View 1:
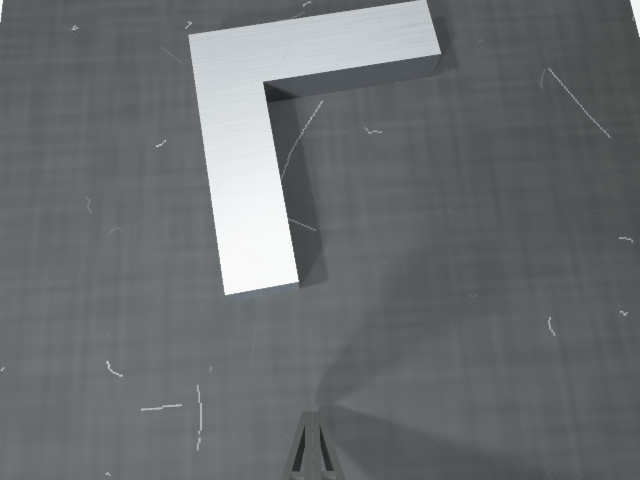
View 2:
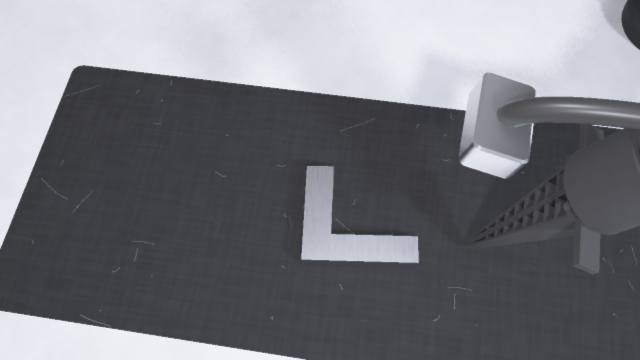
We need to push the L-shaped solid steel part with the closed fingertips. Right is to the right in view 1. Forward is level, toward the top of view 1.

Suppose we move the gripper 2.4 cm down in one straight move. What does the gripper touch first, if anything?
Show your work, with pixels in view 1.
Path of the gripper's tip: (312, 419) to (312, 413)
Height above the table: 0.6 cm to -1.8 cm
After 0.6 cm, a finger hits the table at (311, 425).
Answer: The table
